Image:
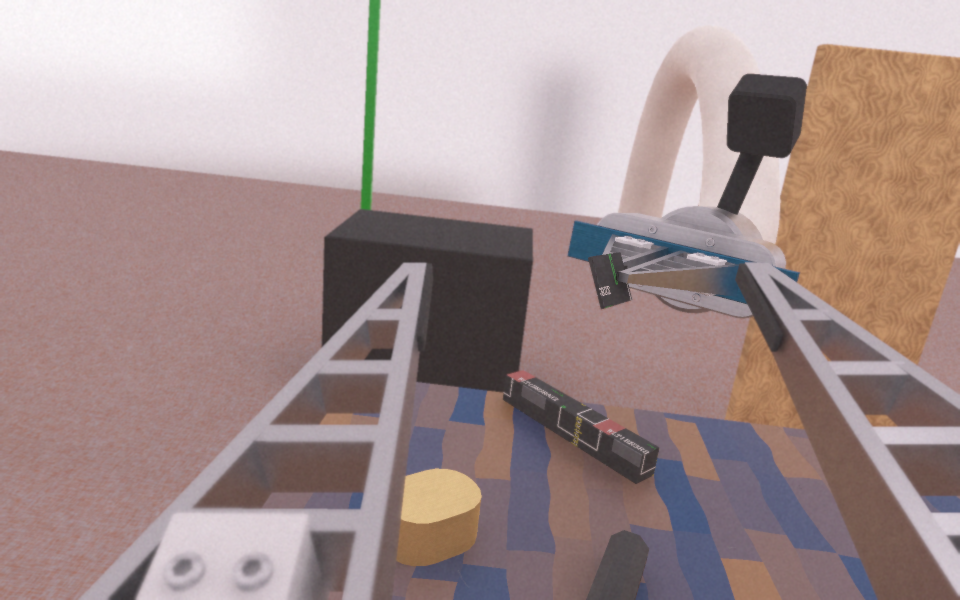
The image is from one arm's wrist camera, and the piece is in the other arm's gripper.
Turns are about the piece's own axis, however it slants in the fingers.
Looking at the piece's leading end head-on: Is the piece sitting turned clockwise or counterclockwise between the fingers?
Counterclockwise
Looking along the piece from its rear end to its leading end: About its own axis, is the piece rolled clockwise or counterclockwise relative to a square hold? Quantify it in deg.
Clockwise, 28 degrees
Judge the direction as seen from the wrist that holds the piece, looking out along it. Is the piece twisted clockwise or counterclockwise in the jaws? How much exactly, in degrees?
Clockwise, 28 degrees
